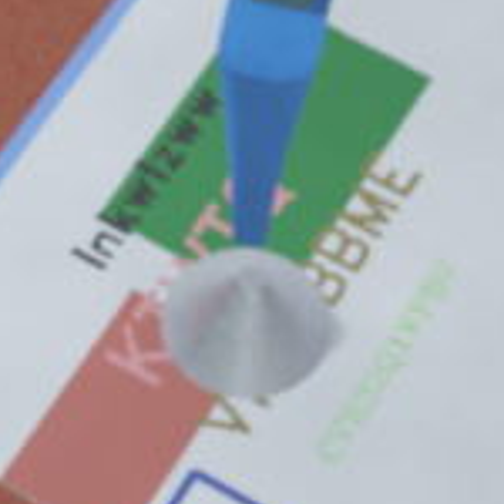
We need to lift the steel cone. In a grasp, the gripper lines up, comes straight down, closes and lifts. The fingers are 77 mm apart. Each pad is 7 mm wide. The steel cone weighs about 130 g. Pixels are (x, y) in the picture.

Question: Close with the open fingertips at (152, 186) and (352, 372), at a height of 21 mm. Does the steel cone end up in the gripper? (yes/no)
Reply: no
